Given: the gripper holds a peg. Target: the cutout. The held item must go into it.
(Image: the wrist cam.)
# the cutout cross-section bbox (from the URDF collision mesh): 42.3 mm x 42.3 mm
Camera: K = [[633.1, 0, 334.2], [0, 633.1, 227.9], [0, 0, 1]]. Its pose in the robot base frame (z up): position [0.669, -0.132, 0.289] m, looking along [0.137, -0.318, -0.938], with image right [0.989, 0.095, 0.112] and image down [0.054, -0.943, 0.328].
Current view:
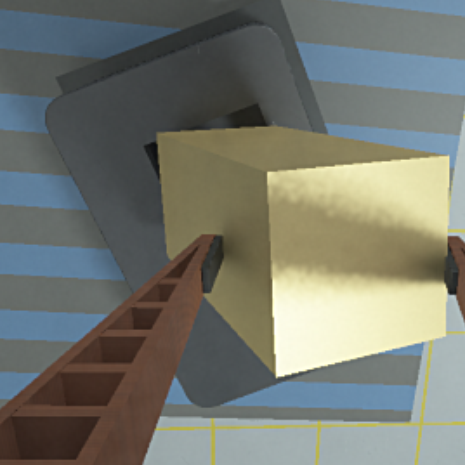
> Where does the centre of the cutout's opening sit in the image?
(224, 179)
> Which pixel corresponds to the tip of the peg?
(222, 189)
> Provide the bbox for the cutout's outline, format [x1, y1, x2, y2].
[143, 102, 300, 252]
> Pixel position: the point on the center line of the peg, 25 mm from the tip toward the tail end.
(246, 201)
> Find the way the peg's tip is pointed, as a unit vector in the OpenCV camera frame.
[-0.45, -0.20, 0.87]
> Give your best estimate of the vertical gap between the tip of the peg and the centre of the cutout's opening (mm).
12.6
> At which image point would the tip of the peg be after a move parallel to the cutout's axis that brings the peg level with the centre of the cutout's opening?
(224, 179)
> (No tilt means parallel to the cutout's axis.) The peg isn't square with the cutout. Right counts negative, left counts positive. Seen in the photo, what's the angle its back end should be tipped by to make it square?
18°
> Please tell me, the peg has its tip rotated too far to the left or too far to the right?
Too far to the left.
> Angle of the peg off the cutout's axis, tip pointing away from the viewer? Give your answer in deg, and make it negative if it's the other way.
+11
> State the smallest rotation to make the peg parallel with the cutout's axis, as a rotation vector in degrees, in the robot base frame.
[7, -20, 0]
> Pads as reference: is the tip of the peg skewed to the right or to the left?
left
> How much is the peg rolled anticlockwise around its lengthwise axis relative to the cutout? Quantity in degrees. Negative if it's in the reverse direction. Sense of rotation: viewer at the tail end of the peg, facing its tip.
-20
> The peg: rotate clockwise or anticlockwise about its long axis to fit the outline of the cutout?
anticlockwise
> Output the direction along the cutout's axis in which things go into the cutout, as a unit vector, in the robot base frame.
[0.00, 0.00, -1.00]
